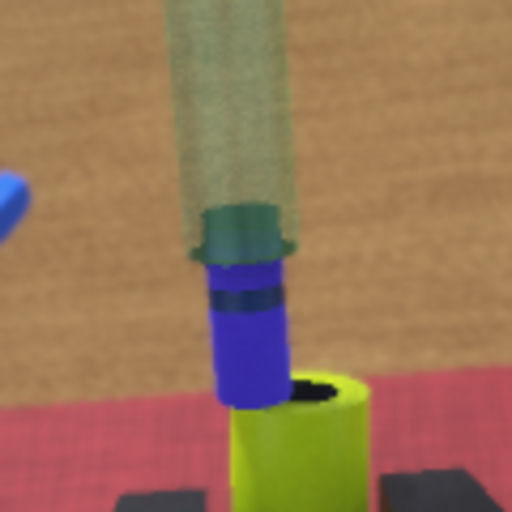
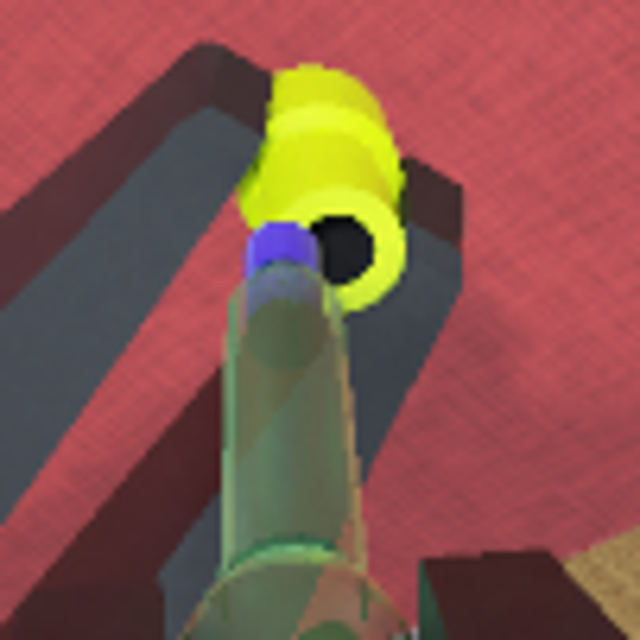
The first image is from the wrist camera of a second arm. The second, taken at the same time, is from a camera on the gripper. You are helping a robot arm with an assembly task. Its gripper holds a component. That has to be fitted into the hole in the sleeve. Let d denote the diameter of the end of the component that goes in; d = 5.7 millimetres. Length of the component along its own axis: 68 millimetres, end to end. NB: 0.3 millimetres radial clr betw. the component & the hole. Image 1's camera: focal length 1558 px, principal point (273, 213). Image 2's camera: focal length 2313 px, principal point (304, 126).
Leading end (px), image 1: (254, 397)
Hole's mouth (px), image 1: (299, 391)
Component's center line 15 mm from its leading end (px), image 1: (239, 200)
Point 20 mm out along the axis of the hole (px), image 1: (297, 130)
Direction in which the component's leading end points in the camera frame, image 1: [0.07, 0.98, 0.21]
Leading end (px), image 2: (282, 253)
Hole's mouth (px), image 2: (335, 251)
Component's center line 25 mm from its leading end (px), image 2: (288, 406)
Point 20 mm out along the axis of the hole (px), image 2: (365, 372)
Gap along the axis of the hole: 0 mm
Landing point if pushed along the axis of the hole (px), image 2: (282, 251)
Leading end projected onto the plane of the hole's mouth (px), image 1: (254, 401)

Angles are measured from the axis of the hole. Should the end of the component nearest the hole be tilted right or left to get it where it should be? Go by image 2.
left

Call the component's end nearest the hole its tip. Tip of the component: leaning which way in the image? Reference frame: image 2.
Right

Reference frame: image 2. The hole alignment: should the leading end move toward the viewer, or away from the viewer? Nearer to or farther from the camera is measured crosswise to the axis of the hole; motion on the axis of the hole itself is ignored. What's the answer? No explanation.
Away

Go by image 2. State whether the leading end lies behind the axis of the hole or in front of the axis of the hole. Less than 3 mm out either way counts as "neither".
neither

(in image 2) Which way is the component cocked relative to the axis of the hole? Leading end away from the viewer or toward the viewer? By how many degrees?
1.4° away

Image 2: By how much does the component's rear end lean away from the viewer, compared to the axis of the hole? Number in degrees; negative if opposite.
-1.4

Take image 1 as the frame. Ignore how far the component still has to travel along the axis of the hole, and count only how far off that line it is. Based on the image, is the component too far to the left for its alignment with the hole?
Yes
